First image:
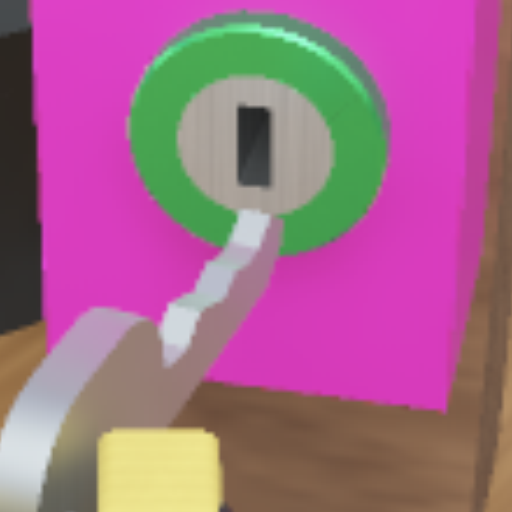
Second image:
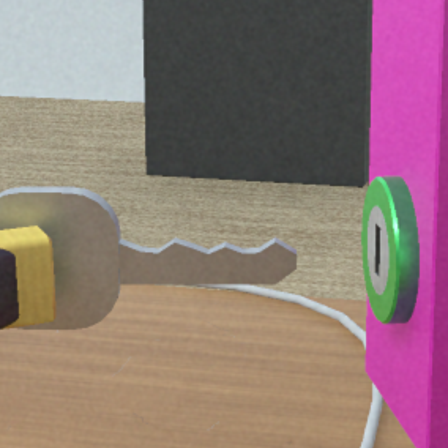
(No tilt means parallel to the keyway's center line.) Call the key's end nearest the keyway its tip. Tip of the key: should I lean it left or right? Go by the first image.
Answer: Left.
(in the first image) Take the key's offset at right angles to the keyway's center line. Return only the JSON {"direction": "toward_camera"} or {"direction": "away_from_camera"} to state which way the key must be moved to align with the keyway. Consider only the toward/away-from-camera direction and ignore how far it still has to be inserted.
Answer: {"direction": "away_from_camera"}
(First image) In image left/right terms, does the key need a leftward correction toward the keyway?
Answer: Yes
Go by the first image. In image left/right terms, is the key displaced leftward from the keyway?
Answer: No
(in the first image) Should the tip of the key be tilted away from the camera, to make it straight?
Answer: Yes
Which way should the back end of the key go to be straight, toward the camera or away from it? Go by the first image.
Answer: Toward the camera, by 3°.
